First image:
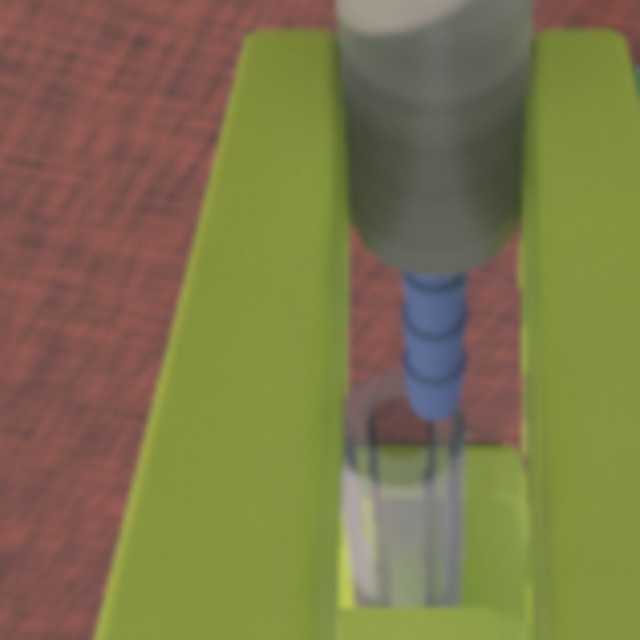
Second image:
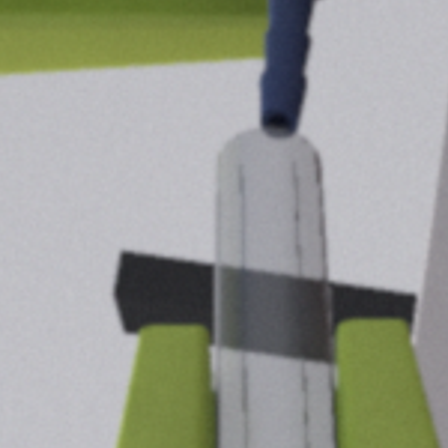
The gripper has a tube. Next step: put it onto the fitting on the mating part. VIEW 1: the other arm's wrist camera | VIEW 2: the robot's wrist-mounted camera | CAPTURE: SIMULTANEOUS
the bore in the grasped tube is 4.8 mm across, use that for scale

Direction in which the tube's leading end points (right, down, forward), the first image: [0.00, -0.46, -0.89]

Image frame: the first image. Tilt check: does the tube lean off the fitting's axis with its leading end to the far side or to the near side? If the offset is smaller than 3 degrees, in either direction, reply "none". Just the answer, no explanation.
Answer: Near side
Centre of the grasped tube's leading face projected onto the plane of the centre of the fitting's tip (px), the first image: (399, 408)
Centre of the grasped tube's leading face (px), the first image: (400, 428)
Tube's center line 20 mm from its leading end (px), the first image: (404, 524)
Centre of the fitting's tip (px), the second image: (279, 123)
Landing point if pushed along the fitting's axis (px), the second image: (270, 145)

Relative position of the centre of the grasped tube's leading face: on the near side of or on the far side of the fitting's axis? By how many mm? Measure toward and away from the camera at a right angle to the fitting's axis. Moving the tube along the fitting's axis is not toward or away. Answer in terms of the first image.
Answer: 1 mm to the near side
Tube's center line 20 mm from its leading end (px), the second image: (273, 334)
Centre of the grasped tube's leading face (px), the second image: (268, 168)
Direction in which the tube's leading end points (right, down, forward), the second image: [-0.02, -0.81, 0.59]
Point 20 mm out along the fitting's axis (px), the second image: (263, 286)
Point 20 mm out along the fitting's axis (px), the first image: (434, 520)
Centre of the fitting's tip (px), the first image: (434, 397)
